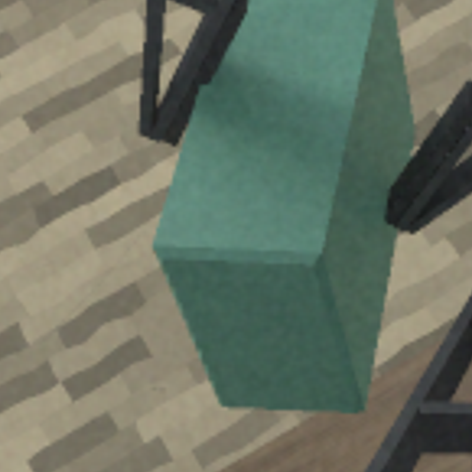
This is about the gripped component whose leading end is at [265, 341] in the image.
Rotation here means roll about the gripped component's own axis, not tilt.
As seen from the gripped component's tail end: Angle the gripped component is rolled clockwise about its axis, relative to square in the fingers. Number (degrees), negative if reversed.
31.6
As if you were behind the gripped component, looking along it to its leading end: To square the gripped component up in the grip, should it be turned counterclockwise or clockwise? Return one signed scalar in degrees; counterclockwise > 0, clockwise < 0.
31.6
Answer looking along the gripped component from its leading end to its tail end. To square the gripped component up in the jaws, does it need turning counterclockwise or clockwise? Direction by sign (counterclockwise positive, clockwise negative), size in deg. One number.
-31.6
